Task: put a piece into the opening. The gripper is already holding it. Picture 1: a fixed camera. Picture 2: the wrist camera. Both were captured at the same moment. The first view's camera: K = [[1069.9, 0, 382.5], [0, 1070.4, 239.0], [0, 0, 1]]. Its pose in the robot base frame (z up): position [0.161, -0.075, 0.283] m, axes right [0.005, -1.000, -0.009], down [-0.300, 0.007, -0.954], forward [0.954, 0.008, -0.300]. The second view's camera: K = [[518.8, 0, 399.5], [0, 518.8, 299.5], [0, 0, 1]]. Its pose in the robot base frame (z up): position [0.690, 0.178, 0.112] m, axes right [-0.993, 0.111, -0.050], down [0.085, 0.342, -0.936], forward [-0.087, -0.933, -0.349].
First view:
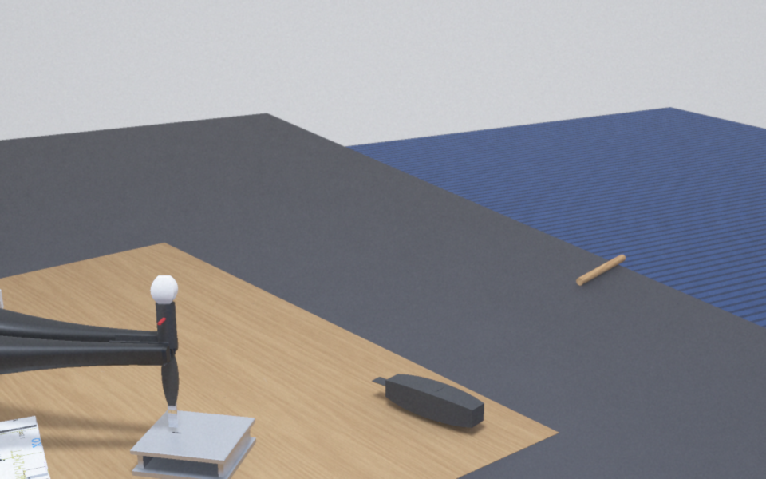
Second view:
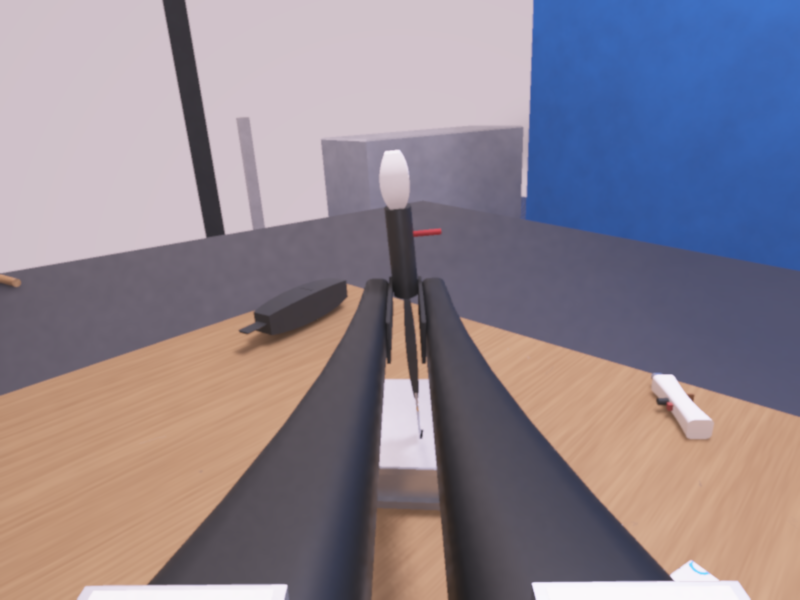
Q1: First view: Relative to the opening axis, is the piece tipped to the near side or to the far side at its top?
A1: far side

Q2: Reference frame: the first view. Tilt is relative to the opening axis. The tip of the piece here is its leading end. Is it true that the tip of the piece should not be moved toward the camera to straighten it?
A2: Yes

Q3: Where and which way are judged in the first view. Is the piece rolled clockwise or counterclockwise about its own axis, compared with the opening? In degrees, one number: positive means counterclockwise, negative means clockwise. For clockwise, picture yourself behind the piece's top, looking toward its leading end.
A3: +6

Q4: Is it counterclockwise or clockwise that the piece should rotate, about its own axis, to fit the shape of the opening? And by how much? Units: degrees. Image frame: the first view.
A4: 6° clockwise

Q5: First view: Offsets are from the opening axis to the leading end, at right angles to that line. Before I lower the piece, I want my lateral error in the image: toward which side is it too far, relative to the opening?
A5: The left.

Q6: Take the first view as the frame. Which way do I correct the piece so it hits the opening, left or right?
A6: right

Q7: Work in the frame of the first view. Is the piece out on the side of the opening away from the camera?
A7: Yes

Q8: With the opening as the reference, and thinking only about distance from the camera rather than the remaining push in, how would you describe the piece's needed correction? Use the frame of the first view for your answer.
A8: Closer to the camera
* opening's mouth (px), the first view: [176, 432]
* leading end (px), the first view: [173, 427]
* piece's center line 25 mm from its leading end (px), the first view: [170, 383]
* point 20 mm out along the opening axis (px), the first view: [174, 398]
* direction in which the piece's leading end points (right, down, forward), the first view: [0.01, 0.97, 0.25]
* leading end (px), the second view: [419, 429]
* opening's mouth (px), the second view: [421, 434]
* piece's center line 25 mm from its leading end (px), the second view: [412, 357]
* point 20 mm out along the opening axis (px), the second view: [419, 378]
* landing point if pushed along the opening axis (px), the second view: [419, 437]
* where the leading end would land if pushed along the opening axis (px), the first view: [173, 432]

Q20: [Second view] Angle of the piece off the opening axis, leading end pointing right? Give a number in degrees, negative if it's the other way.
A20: +3

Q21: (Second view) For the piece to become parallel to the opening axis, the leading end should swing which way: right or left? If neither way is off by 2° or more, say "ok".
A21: left
